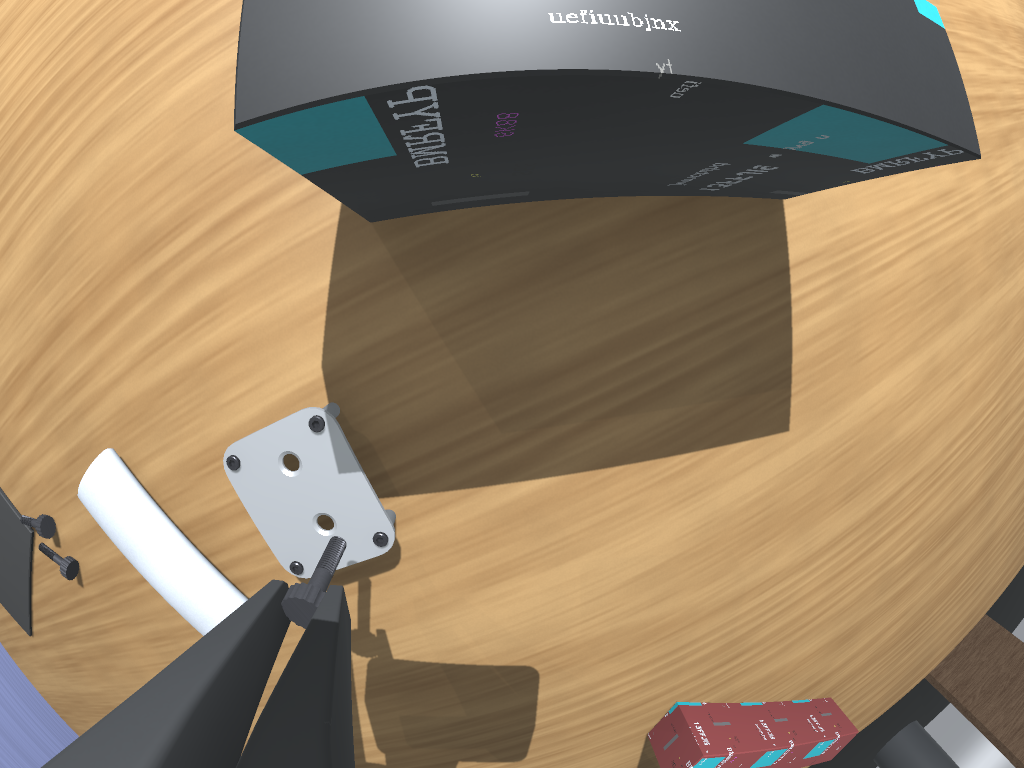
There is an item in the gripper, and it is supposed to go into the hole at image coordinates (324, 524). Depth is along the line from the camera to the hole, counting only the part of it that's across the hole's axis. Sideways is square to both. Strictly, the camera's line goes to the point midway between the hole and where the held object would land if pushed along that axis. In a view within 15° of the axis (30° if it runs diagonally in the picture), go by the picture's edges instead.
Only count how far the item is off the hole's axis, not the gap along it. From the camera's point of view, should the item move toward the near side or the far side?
Toward the far side.
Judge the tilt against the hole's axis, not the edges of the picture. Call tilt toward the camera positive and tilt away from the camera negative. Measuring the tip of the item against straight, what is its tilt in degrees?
+10.9°
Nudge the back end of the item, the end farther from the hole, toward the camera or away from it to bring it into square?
Toward the camera
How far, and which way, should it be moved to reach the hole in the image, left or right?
6.2 mm left
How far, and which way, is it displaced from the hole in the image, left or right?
6.2 mm right
